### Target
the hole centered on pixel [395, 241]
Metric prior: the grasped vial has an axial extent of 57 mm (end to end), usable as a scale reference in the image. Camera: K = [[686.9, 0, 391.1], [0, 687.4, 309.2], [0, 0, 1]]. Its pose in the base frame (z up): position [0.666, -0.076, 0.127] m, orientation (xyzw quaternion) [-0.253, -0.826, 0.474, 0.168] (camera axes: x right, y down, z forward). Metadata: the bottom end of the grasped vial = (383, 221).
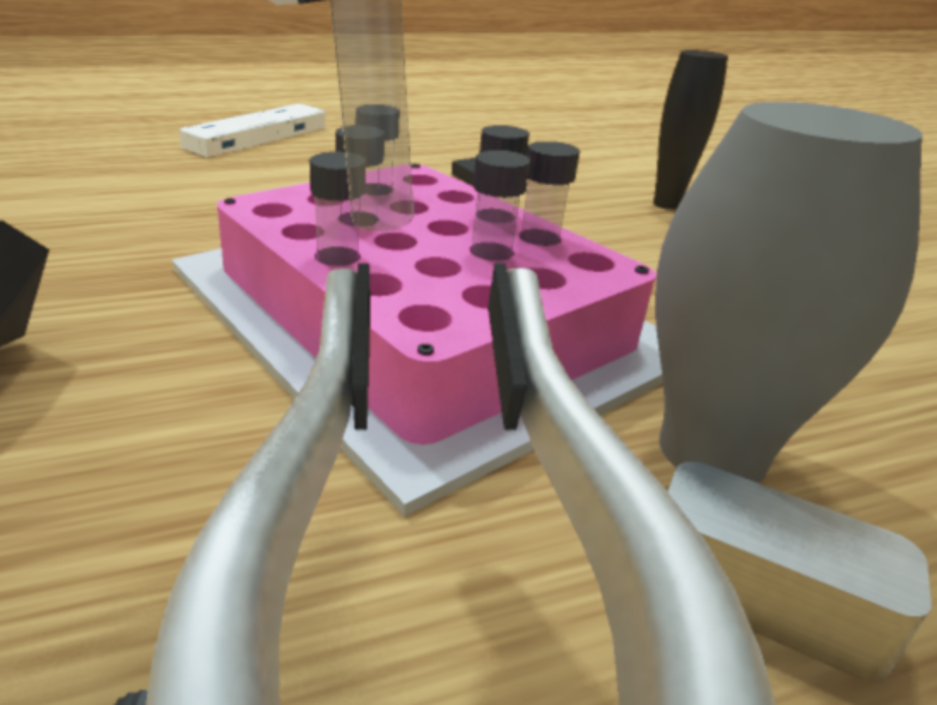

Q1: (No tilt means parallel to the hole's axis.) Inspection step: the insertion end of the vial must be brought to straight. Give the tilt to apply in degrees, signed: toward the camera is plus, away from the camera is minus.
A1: -3.0°
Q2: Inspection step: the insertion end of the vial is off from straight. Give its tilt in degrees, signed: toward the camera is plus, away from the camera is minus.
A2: 3.0°
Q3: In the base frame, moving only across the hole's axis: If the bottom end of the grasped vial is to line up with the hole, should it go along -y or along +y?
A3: -y
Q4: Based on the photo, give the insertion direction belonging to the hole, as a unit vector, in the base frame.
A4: [0.00, 0.00, -1.00]
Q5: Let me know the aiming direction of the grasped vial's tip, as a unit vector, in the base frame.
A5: [-0.06, 0.11, -0.99]
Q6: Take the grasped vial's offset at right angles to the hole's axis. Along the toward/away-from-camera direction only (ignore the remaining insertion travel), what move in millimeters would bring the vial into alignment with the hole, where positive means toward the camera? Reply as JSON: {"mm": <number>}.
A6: {"mm": -74}
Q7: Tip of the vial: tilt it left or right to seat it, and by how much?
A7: Left by 6.3°
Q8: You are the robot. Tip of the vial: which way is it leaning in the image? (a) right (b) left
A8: a
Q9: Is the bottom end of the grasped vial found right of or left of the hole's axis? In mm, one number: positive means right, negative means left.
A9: -3
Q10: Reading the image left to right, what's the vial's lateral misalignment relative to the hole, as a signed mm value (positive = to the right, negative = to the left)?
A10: -3 mm
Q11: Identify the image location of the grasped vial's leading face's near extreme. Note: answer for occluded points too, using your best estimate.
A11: (382, 231)
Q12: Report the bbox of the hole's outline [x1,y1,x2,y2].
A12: [373, 232, 417, 250]
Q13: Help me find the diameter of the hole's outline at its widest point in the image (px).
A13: 44 px
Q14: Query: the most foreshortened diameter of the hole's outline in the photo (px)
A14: 18 px
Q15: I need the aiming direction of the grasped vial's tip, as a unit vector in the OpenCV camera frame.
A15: [0.07, 0.89, 0.45]
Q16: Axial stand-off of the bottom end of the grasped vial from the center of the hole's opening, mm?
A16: 37 mm
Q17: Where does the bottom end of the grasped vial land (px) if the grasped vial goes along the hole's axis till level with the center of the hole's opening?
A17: (378, 361)
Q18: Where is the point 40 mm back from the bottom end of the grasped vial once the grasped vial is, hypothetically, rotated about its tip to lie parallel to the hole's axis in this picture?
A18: (390, 28)
